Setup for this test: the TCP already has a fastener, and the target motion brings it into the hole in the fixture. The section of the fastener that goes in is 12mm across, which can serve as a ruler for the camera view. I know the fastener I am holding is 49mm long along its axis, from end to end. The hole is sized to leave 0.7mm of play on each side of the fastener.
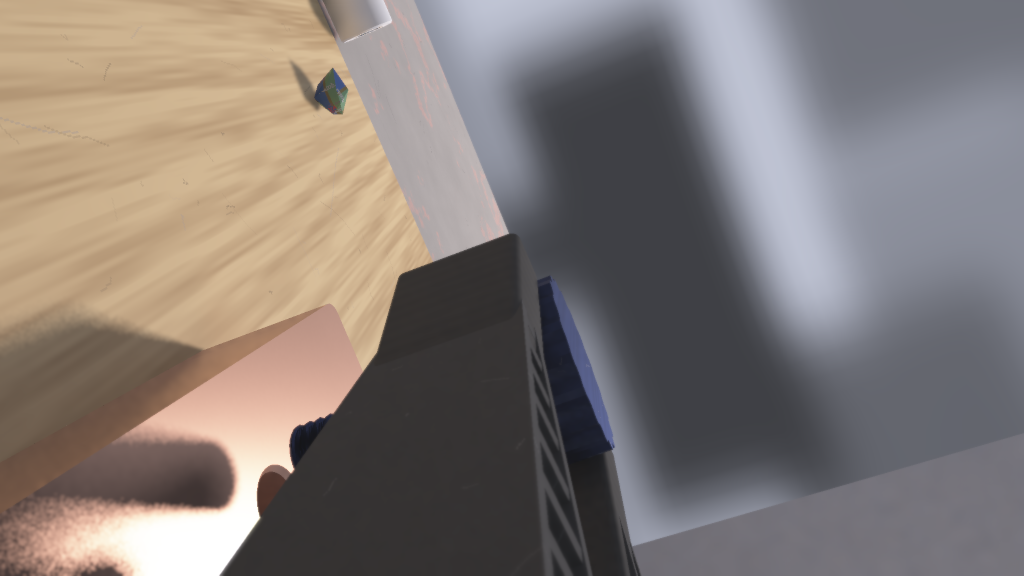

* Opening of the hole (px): [283, 507]
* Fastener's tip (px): [307, 459]
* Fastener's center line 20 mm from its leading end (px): [416, 420]
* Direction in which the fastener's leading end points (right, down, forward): [-0.93, 0.35, 0.13]
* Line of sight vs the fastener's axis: 64 degrees
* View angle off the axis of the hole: 60 degrees
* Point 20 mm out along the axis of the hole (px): [386, 474]
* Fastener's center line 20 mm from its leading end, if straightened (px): [416, 422]
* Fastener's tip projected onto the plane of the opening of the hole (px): [257, 475]

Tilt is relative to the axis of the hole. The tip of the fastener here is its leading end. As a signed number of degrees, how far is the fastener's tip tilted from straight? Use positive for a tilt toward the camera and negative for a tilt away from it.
+2°

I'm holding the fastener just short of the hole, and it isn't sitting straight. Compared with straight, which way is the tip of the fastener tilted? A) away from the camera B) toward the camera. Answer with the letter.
B

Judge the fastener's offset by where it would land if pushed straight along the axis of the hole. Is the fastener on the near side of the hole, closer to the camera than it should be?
Yes

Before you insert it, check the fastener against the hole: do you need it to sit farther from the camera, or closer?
Farther
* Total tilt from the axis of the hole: 2 degrees
